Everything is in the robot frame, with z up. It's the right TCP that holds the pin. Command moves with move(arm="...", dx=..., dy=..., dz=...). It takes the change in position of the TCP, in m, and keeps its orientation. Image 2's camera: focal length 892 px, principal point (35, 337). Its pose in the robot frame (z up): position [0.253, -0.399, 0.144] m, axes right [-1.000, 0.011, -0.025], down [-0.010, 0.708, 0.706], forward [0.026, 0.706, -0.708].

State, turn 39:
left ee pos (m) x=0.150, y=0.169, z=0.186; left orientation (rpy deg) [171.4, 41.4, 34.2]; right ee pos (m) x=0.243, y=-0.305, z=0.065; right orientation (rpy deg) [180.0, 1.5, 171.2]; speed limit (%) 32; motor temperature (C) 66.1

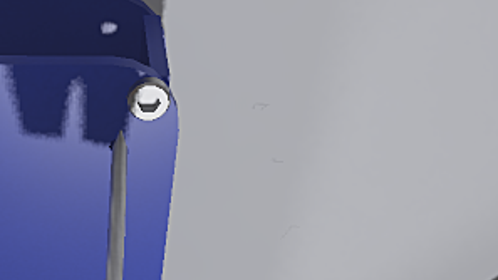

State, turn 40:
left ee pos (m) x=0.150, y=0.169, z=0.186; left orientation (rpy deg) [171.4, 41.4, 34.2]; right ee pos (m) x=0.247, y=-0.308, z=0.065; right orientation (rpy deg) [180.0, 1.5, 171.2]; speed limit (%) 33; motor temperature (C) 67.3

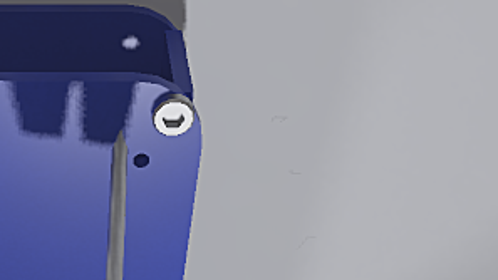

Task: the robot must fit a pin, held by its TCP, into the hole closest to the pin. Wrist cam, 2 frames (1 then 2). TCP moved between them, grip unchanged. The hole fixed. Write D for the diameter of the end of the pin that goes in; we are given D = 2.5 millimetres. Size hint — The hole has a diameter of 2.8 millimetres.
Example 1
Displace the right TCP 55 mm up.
move(arm="right", dx=0.000, dy=0.000, dz=0.055)
